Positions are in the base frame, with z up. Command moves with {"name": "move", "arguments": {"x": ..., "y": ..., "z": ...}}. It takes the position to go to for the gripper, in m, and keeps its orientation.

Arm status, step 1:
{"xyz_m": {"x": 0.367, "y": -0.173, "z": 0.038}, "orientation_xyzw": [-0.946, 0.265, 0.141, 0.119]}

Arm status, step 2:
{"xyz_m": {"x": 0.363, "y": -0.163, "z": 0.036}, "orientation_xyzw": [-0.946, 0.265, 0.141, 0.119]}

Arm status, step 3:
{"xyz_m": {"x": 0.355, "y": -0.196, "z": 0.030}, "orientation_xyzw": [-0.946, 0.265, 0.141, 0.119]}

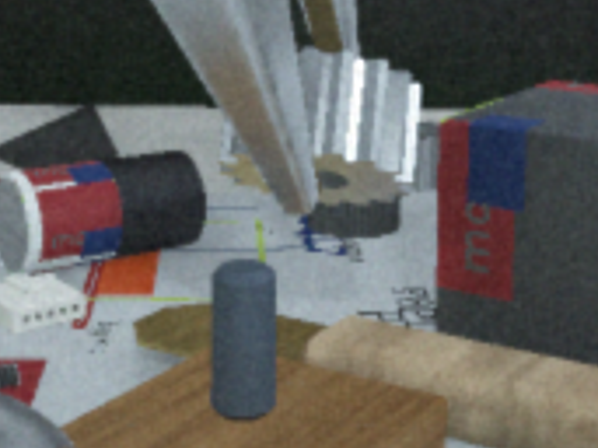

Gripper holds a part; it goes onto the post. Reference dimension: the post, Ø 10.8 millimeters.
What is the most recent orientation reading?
[-0.946, 0.265, 0.141, 0.119]
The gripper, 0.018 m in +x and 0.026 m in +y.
{"name": "move", "arguments": {"x": 0.373, "y": -0.170, "z": 0.030}}
